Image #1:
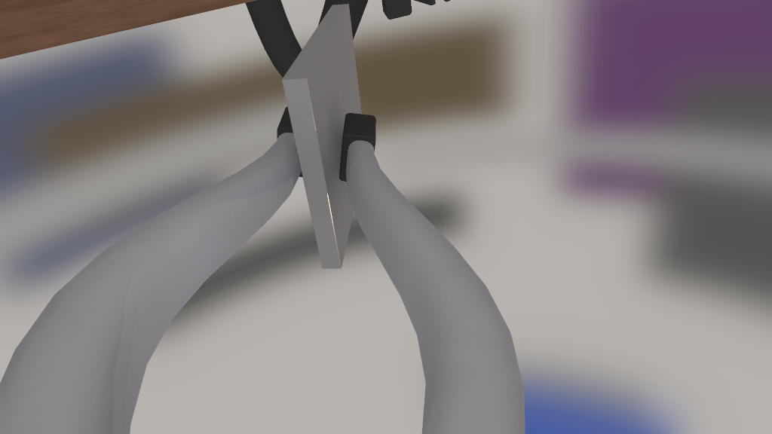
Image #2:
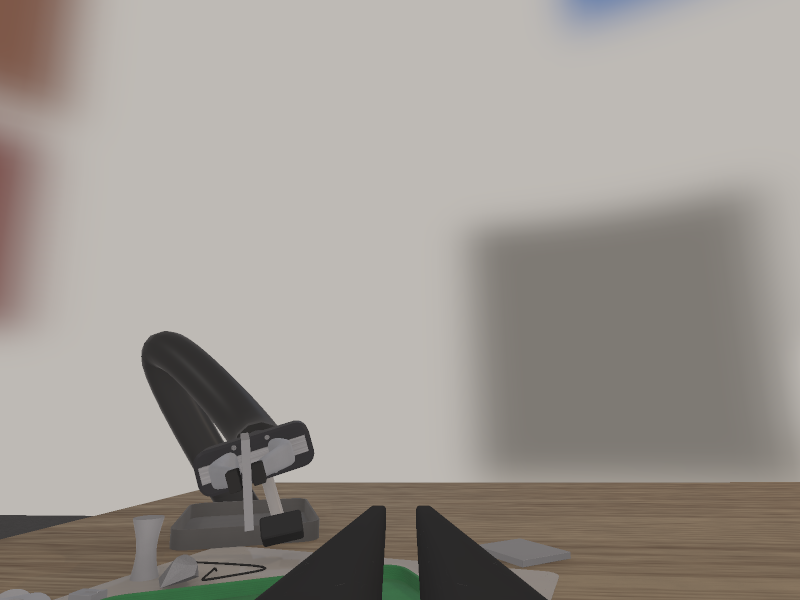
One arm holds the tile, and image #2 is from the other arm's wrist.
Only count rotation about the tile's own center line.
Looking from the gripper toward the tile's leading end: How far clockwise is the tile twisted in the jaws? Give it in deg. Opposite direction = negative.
-12
